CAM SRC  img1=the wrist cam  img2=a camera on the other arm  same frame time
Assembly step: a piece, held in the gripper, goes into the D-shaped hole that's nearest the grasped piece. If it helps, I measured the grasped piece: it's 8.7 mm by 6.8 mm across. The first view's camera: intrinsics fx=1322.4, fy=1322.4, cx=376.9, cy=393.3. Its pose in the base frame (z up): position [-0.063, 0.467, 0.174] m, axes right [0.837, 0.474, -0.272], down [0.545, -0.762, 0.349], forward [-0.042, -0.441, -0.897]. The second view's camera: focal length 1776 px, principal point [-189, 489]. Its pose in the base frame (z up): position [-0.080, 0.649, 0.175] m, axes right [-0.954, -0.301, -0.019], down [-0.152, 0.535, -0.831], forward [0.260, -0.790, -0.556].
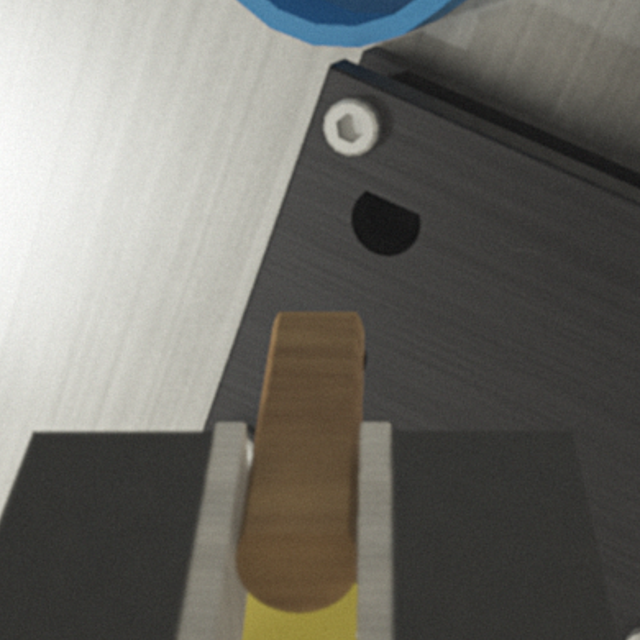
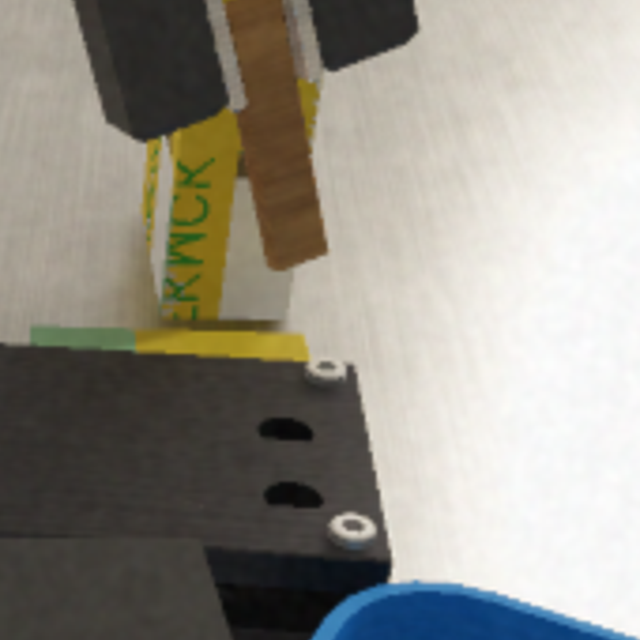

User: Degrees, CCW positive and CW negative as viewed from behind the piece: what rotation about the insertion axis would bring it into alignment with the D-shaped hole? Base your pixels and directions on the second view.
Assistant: -20°

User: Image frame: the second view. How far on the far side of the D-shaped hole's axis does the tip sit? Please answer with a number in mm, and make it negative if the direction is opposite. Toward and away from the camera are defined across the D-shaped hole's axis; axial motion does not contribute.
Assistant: -1.5

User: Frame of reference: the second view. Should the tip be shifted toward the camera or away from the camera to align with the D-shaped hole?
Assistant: away

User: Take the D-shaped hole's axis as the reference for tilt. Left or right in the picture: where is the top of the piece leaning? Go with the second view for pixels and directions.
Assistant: Left

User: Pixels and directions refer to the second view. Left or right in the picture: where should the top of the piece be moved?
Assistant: Right

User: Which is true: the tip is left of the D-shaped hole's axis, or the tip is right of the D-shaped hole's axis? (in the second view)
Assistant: left

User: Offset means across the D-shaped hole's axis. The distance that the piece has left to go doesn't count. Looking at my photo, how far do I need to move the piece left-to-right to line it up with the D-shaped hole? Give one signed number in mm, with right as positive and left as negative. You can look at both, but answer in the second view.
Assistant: +4.6 mm
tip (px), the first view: [318, 335]
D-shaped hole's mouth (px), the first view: [385, 221]
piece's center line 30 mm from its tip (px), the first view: [302, 506]
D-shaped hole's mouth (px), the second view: [293, 497]
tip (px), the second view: [297, 256]
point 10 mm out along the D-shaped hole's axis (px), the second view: [302, 442]
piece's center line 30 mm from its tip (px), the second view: [258, 57]
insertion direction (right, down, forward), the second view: [0.02, 0.83, 0.56]
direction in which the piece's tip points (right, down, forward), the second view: [0.31, 0.82, 0.49]
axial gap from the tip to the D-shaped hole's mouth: 41.1 mm
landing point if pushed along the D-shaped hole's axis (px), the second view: [261, 498]
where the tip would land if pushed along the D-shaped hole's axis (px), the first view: [423, 231]
